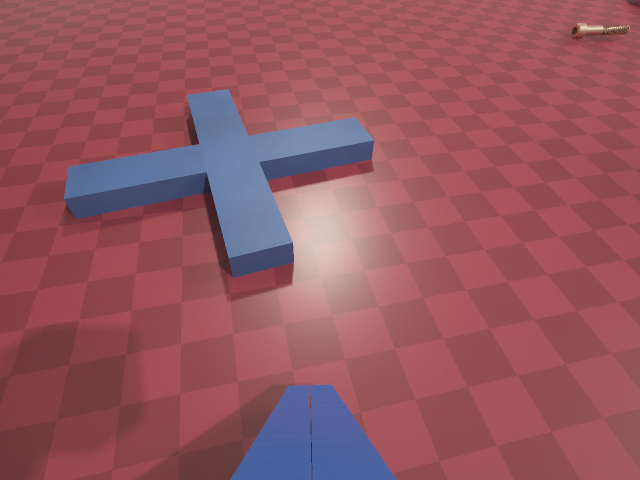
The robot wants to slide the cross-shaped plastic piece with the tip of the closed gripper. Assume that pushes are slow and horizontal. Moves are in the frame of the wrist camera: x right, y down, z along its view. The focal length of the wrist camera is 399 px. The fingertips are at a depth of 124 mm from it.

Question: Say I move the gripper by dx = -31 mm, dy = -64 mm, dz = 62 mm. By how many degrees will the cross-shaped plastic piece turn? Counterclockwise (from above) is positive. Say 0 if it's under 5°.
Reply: 0
